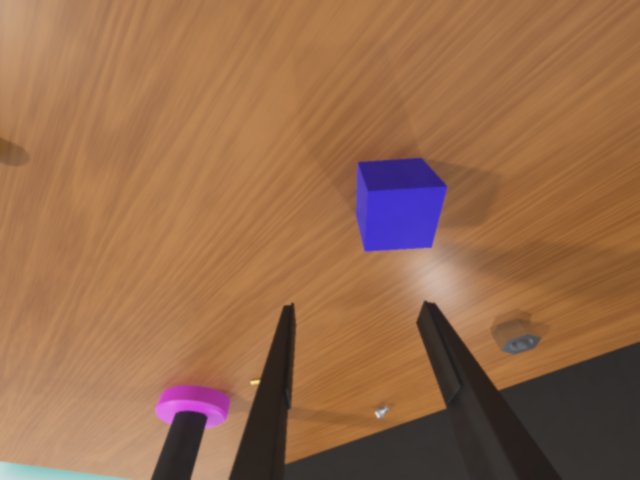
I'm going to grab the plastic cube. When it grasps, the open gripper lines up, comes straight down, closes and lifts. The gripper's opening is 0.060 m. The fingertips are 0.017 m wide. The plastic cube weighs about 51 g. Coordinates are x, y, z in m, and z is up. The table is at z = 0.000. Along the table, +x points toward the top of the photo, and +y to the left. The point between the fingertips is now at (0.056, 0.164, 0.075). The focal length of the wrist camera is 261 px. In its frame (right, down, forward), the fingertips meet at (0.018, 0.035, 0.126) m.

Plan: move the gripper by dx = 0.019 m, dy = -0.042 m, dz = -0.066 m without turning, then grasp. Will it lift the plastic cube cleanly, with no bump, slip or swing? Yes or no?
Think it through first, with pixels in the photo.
Open fingertips: (365, 208) and (458, 206)
Their height above the table: 0.009 m
Way in: a finger hits the plastic cube at (370, 247).
Answer: No
